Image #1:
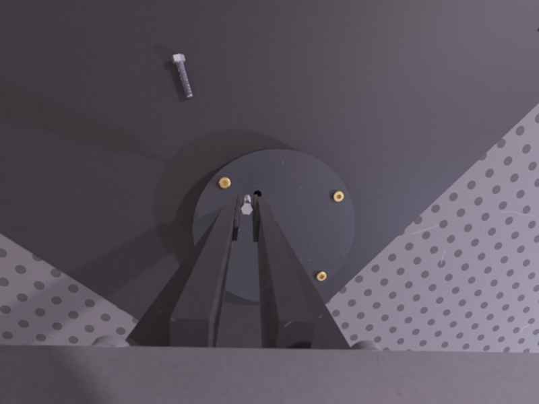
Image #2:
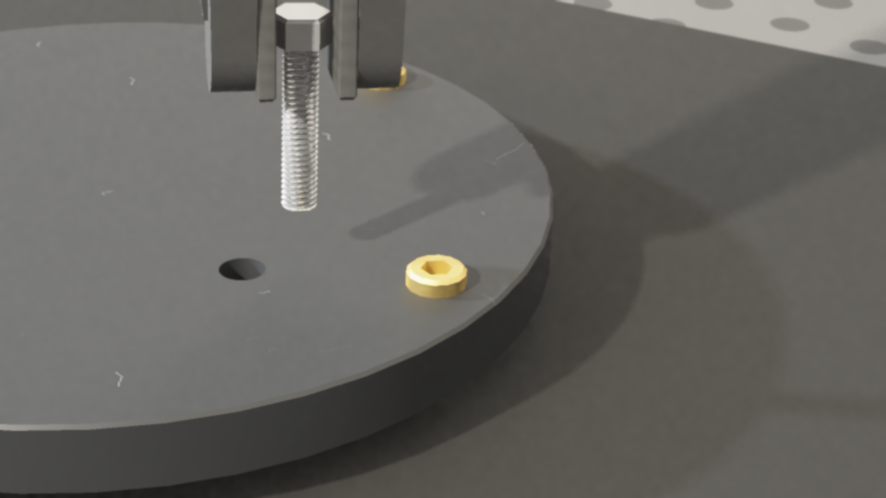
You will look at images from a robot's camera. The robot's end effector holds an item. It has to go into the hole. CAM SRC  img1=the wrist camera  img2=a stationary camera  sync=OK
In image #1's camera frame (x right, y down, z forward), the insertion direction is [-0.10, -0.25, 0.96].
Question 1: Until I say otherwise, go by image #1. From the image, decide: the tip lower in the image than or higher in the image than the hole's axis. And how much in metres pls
lower, 0.0005 m
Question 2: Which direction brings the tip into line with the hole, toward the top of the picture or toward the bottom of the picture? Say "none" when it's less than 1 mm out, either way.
none
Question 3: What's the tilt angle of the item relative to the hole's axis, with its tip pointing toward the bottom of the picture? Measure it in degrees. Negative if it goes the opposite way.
-2
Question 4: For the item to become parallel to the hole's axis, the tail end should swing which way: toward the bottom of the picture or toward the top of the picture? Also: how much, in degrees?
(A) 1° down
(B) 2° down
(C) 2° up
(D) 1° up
C
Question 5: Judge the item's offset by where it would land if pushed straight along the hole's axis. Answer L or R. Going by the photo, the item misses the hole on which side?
L
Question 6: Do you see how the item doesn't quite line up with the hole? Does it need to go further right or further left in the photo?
It needs to go further right.
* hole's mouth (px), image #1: [257, 194]
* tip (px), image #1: [247, 197]
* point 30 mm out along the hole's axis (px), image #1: [260, 206]
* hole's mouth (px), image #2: [242, 269]
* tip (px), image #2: [299, 205]
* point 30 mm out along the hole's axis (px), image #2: [235, 19]
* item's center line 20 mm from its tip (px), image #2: [300, 36]
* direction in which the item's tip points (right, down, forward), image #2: [-0.04, 0.90, 0.43]
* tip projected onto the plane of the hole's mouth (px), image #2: [299, 261]
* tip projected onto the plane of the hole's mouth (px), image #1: [247, 195]
